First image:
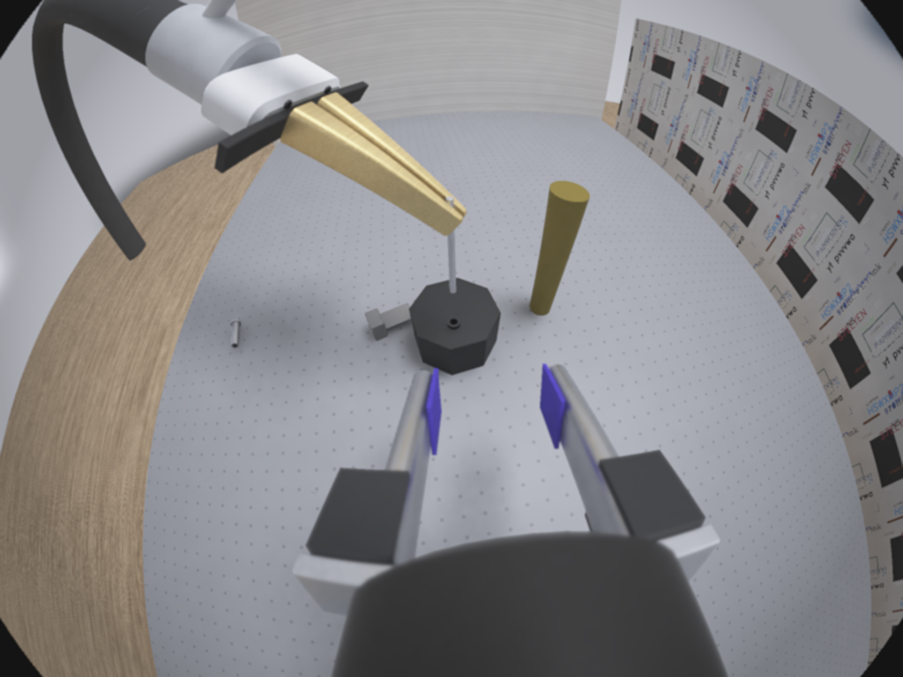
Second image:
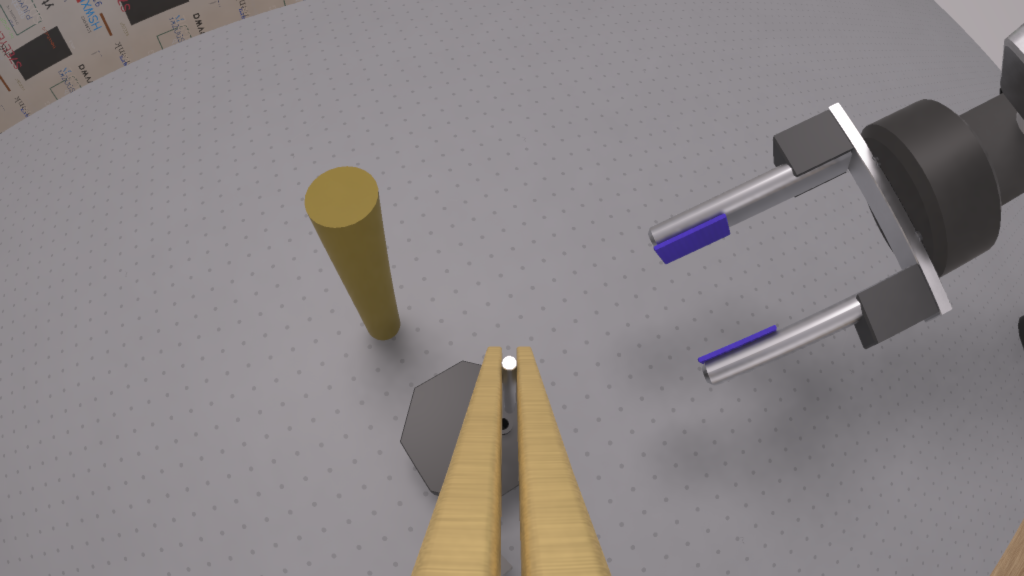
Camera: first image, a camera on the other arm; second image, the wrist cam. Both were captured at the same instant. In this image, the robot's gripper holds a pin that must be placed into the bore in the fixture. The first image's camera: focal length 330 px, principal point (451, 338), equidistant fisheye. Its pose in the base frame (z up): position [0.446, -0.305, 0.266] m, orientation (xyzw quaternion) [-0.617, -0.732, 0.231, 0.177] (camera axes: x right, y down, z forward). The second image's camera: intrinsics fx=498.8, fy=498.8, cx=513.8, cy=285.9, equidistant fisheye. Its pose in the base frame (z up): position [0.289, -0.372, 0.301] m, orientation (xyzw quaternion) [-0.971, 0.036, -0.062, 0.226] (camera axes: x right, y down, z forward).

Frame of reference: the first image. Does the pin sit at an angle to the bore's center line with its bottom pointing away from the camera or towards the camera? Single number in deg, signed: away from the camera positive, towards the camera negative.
-6
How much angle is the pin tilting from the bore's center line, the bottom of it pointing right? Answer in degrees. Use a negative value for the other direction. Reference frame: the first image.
0
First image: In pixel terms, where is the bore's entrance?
(453, 321)
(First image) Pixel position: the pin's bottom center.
(452, 291)
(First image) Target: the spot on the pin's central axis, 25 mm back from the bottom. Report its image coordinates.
(451, 258)
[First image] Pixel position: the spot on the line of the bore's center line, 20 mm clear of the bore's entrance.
(453, 303)
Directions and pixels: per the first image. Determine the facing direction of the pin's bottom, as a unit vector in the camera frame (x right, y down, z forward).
[0.03, 0.64, 0.77]
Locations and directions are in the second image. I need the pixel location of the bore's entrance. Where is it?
(502, 423)
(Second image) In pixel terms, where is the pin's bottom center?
(509, 408)
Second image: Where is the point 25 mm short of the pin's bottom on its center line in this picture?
(509, 394)
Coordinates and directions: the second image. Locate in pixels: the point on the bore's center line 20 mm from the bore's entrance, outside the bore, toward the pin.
(506, 414)
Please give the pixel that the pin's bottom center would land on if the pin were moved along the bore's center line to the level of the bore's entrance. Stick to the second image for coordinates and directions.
(502, 423)
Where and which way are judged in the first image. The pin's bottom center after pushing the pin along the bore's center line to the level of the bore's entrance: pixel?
(453, 321)
